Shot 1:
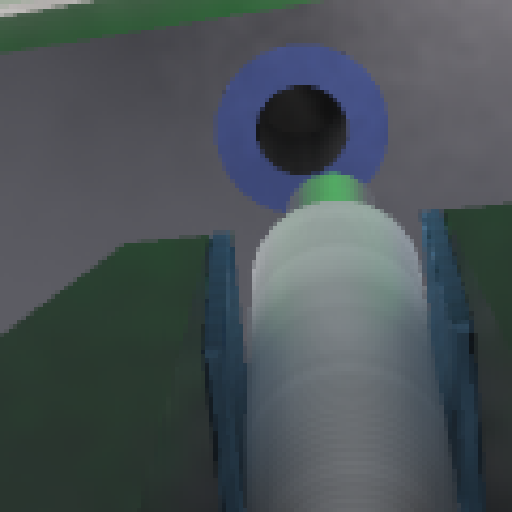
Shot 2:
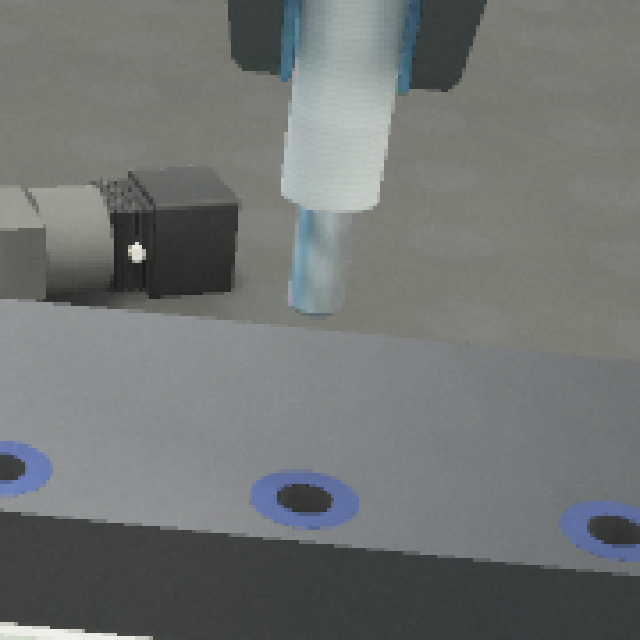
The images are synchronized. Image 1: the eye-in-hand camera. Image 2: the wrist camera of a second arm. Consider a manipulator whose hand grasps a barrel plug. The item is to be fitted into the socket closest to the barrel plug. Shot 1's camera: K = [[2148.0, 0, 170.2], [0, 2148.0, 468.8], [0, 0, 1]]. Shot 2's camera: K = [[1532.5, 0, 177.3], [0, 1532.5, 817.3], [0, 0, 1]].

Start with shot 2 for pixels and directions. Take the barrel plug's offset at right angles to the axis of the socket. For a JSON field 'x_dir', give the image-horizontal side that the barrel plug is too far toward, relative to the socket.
left
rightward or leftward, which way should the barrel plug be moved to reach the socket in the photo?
rightward
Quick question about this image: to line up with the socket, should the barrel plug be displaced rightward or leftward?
It should be displaced rightward.
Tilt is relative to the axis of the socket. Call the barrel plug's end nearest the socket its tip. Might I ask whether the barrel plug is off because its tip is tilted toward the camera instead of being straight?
Yes
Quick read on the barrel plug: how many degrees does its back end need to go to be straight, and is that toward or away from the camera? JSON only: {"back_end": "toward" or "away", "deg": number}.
{"back_end": "toward", "deg": 2}
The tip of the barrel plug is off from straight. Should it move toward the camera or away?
away
